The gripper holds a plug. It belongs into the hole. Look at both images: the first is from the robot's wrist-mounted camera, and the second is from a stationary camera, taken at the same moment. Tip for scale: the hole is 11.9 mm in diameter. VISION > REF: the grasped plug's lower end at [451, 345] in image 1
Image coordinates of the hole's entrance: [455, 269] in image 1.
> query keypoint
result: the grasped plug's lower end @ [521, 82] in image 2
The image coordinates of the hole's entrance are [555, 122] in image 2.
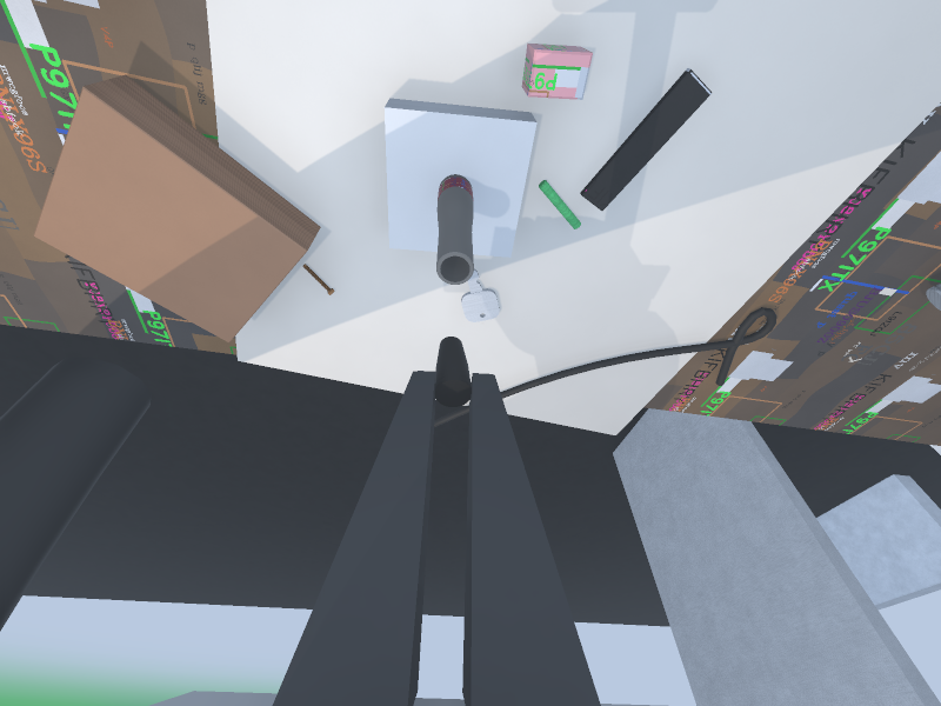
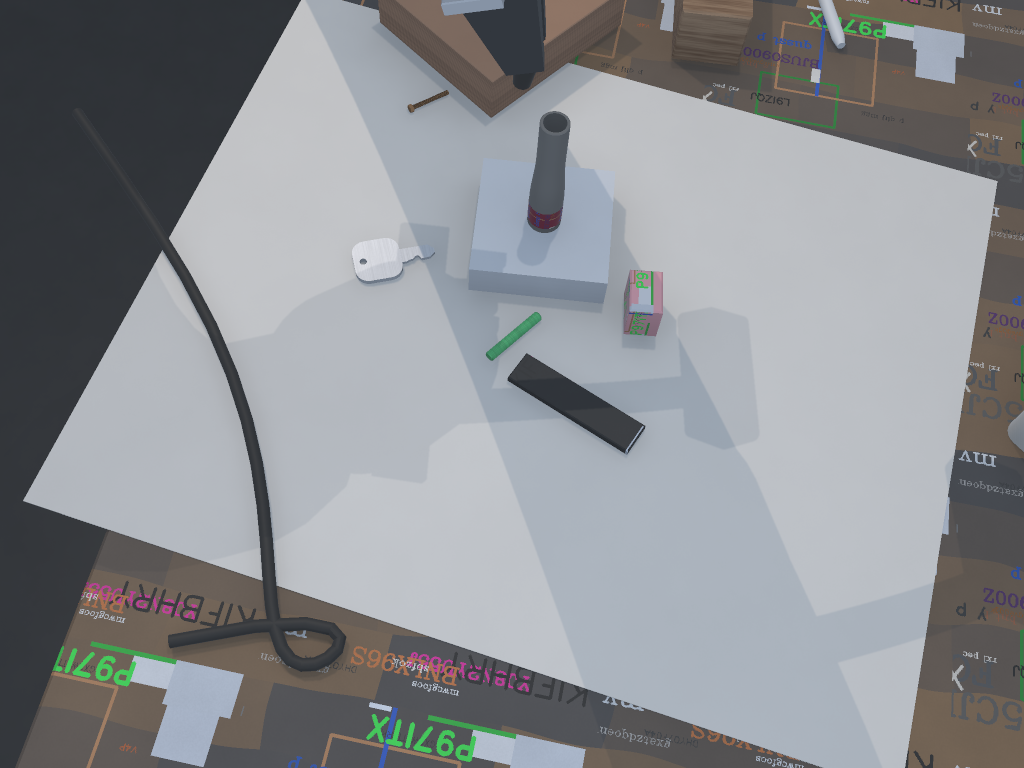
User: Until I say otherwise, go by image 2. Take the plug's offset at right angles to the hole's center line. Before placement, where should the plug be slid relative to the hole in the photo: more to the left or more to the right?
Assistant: It should be slid more to the right.
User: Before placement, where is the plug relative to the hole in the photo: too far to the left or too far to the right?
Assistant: It's too far to the left.
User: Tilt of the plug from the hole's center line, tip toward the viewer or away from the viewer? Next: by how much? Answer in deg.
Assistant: 2° away
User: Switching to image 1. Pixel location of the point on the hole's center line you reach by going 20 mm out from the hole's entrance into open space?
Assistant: [454, 298]
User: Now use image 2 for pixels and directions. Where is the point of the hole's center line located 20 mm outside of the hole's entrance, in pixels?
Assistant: [558, 95]
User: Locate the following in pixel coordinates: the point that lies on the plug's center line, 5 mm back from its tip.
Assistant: [523, 75]
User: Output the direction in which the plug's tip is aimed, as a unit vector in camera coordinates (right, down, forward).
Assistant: [-0.13, 0.41, 0.90]
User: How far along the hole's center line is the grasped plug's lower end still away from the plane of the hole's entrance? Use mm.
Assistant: 26.0 mm
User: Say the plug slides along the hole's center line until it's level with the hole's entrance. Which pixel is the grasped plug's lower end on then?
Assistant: [519, 118]
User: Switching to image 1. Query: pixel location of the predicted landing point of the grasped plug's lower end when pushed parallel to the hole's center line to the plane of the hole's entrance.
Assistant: [451, 305]
